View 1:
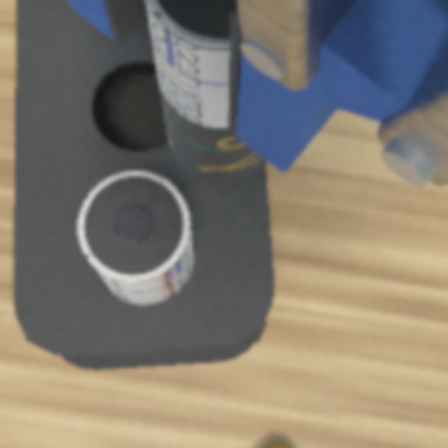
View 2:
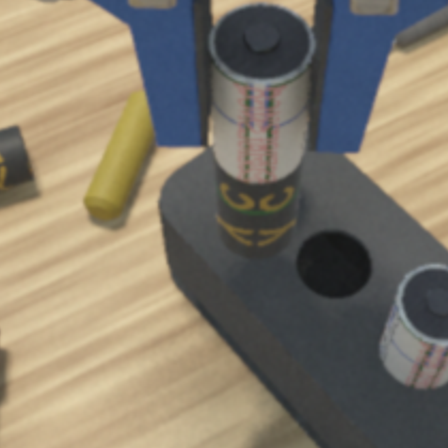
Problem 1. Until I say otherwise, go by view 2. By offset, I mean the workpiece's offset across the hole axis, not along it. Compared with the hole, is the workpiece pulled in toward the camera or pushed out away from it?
Pulled in
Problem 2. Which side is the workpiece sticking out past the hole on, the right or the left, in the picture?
left
